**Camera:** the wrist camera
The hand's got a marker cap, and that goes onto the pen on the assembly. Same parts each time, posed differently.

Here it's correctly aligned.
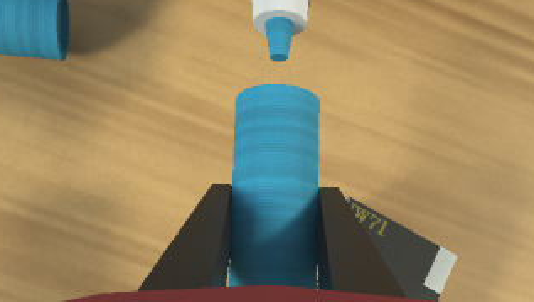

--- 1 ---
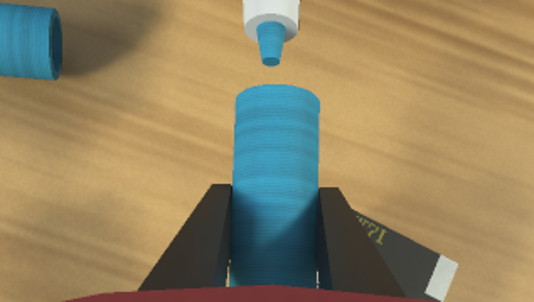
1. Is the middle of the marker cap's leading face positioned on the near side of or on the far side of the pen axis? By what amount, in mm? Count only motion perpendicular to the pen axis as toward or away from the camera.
Far side, 1.0 mm

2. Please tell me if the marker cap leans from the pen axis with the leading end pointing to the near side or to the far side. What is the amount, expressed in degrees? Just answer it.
Near side, 5°

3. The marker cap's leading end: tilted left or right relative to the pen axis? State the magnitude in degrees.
Right, 1°
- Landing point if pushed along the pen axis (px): (277, 64)
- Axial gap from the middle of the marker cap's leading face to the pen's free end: 7.9 mm

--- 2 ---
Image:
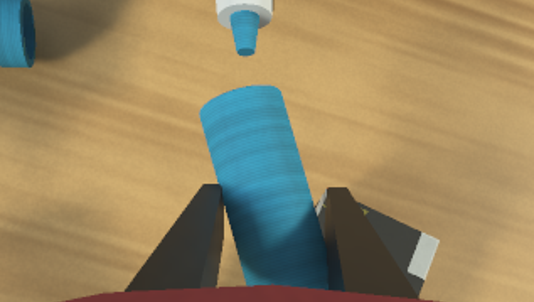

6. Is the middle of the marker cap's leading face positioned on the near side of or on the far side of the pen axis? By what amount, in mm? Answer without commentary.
Far side, 0.5 mm

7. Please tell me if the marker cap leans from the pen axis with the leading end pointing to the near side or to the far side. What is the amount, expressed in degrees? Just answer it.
Near side, 2°

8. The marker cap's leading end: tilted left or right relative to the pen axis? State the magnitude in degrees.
Left, 14°
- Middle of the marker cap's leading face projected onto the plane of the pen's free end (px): (238, 53)
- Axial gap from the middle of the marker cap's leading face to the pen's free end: 10.3 mm

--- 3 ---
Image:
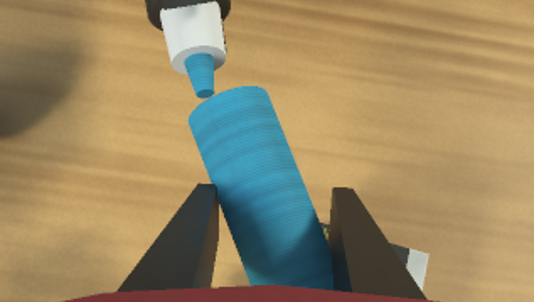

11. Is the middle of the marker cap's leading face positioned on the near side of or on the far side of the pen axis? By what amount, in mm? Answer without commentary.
Far side, 1.5 mm

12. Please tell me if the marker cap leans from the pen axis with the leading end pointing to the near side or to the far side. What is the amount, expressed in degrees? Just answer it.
Near side, 4°

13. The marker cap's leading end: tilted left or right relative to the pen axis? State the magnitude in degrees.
Left, 10°
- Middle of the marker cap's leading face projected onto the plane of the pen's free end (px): (225, 94)
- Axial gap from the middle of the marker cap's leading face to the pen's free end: 2.9 mm

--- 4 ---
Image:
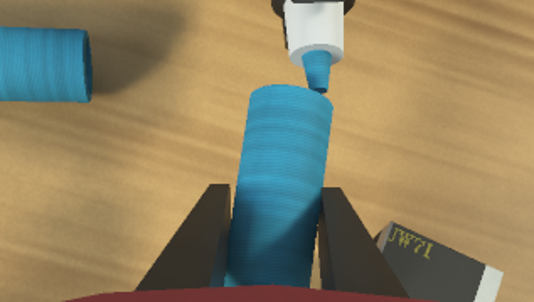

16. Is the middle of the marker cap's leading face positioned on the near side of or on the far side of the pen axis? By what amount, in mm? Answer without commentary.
Far side, 0.7 mm

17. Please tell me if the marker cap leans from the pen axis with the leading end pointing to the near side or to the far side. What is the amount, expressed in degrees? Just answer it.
Far side, 2°

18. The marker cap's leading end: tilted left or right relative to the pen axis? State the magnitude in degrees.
Right, 11°
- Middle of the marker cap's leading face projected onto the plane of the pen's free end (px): (291, 94)
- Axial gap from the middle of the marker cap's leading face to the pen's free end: 1.6 mm

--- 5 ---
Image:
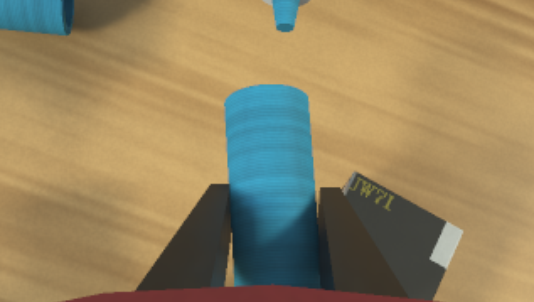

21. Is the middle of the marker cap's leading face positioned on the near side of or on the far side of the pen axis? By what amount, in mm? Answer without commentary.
Far side, 1.7 mm

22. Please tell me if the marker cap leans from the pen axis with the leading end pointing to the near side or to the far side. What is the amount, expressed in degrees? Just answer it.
0°

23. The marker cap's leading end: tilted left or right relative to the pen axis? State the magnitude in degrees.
Left, 5°
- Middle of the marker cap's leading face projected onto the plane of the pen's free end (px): (268, 31)
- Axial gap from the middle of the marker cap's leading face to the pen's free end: 14.7 mm

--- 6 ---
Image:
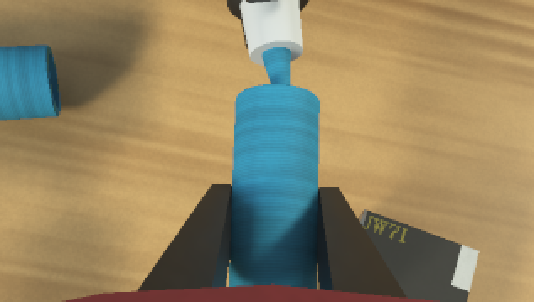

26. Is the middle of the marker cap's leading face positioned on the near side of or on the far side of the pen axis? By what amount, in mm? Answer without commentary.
Near side, 1.1 mm

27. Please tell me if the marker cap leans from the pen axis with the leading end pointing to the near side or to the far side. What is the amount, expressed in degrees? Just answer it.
Far side, 1°

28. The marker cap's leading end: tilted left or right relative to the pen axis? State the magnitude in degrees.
Right, 9°
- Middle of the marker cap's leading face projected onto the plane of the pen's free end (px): (275, 86)
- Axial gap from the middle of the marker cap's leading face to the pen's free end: 3.0 mm
